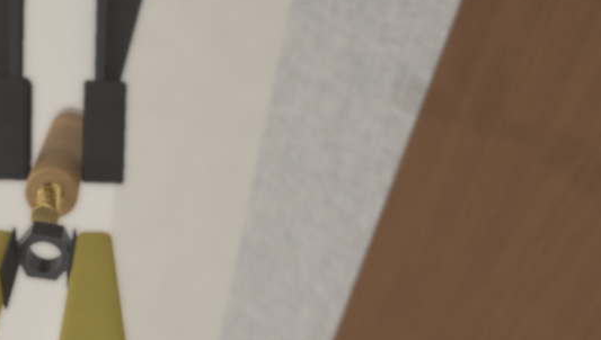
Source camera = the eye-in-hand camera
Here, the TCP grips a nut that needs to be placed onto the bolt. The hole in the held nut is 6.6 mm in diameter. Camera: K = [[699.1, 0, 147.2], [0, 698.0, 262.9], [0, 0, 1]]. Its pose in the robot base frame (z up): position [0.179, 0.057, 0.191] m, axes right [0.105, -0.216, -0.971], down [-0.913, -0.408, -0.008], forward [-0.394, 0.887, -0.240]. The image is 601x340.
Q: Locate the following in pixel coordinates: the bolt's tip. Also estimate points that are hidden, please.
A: x=44, y=218
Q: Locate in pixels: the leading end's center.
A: x=47, y=243
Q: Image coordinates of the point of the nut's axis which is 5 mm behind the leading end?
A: x=43, y=257
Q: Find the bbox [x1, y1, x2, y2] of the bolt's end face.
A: [29, 205, 58, 231]
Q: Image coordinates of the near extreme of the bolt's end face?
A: x=47, y=205
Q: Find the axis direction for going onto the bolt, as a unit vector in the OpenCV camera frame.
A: [-0.04, -0.40, 0.92]
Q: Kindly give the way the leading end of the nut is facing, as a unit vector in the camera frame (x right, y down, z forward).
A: [0.00, -0.54, 0.84]
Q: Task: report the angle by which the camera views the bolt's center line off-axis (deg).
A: 21
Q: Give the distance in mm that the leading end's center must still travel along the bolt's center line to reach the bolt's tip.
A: 11.0 mm
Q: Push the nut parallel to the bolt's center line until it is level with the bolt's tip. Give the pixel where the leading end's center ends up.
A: x=52, y=223
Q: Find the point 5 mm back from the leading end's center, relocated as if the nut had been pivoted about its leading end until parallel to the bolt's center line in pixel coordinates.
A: x=44, y=253
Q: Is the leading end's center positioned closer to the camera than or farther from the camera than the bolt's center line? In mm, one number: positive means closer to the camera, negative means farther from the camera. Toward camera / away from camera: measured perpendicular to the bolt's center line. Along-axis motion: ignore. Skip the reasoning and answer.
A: -0.6
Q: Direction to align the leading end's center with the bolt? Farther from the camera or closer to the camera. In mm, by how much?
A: 0.6 mm closer
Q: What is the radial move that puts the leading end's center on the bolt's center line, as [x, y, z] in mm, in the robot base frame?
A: [0.9, 0.3, 1.7]
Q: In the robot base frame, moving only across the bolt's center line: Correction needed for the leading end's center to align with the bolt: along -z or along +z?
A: +z
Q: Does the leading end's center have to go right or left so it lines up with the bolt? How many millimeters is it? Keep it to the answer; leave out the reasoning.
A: 1.9 mm left
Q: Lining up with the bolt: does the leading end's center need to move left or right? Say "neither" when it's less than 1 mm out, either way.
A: Left
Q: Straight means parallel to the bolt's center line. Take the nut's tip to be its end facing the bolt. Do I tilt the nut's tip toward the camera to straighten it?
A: No.
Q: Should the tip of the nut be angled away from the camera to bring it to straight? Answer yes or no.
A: yes
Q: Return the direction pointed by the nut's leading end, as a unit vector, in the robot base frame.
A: [0.16, 0.97, -0.20]
